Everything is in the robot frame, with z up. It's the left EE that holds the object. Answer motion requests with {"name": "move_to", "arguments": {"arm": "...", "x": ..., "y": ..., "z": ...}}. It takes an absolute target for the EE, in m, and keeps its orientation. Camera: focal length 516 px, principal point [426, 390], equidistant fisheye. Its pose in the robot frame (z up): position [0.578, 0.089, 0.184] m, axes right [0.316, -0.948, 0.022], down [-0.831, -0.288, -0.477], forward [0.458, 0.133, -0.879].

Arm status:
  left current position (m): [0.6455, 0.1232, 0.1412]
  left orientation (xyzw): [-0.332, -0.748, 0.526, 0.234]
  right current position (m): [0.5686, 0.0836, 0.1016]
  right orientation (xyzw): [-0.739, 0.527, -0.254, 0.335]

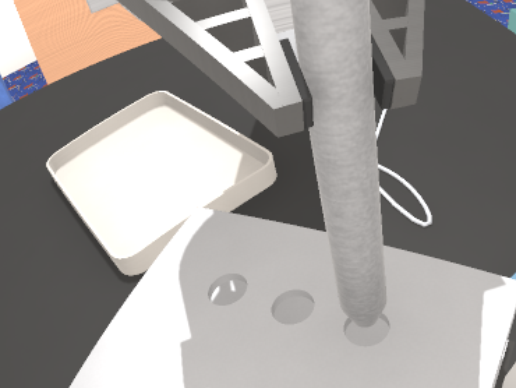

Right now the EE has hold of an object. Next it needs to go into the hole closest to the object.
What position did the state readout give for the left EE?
[0.6455, 0.1232, 0.1412]
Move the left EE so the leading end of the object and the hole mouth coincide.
{"name": "move_to", "arguments": {"arm": "left", "x": 0.6455, "y": 0.1232, "z": 0.1367}}
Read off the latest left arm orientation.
[-0.332, -0.748, 0.526, 0.234]
